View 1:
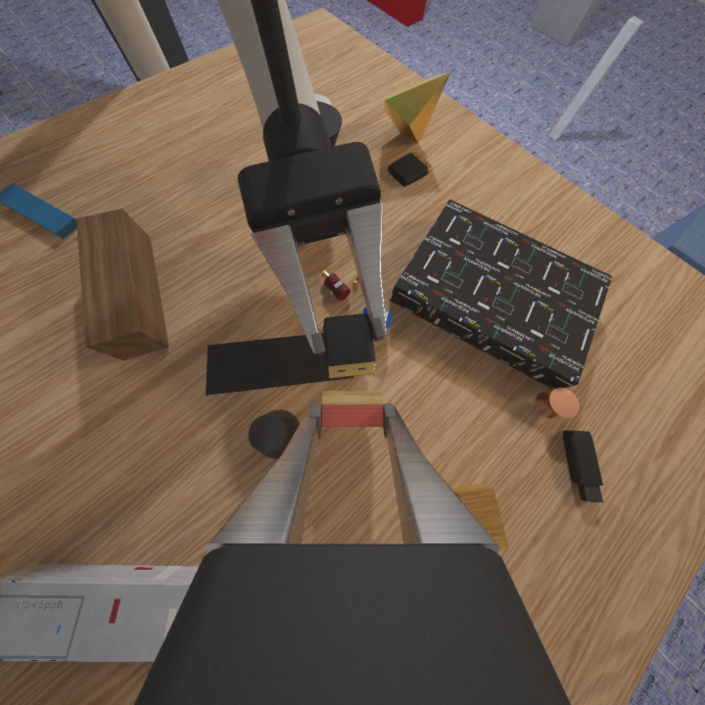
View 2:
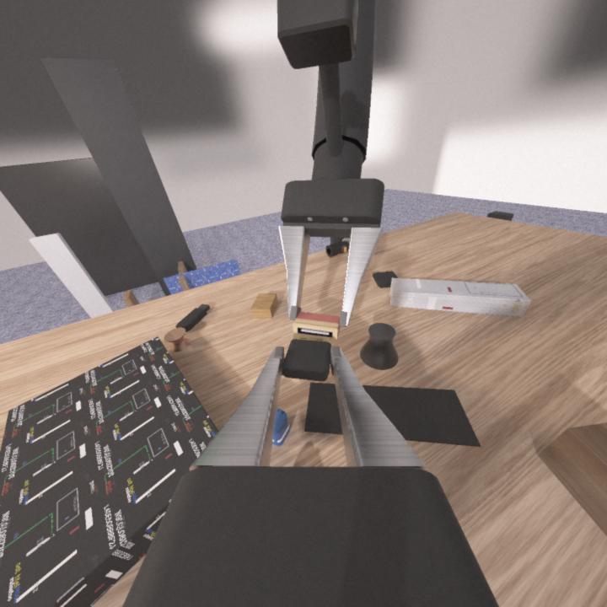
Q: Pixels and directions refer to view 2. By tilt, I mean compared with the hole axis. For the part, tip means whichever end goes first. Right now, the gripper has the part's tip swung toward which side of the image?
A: Left

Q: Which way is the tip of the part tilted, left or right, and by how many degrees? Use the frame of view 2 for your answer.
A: Left, 6 degrees

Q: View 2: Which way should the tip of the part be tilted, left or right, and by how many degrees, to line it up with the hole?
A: Right, 6 degrees
